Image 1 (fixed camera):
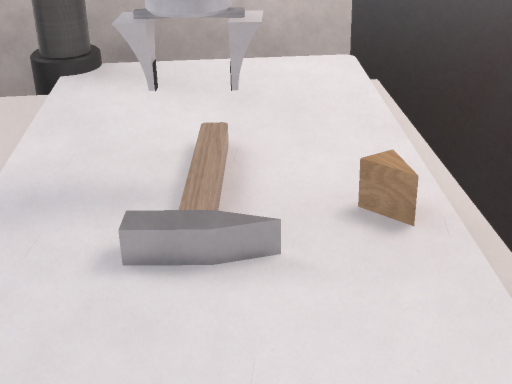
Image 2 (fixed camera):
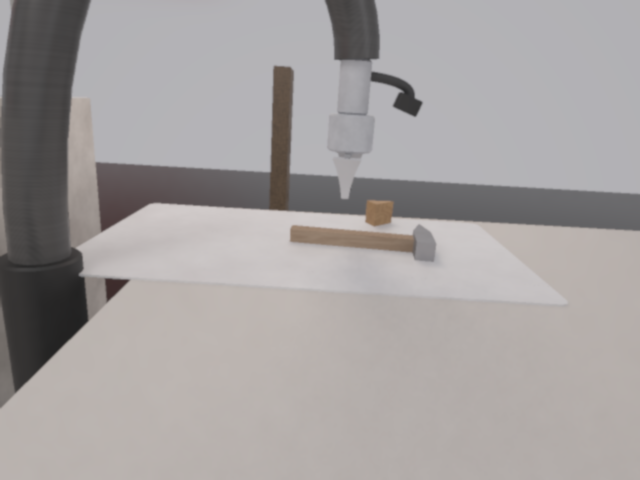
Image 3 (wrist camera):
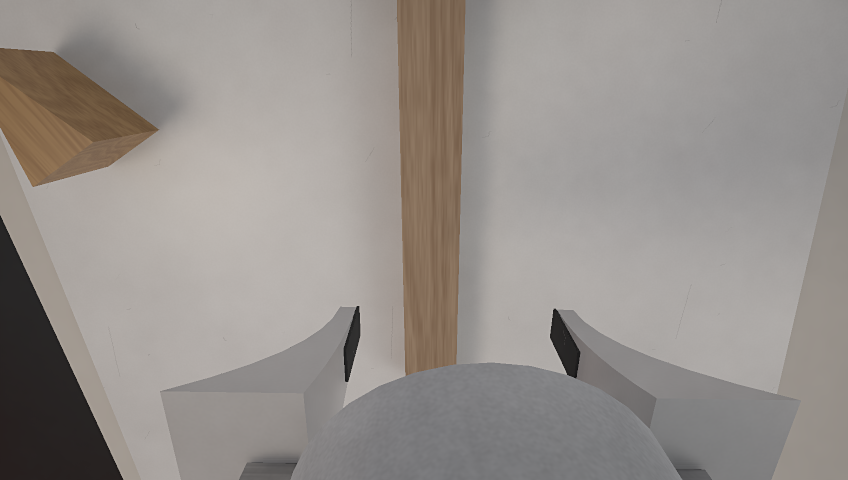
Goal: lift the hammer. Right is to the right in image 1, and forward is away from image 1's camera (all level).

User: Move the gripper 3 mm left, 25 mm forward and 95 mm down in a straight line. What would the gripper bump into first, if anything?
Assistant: The table
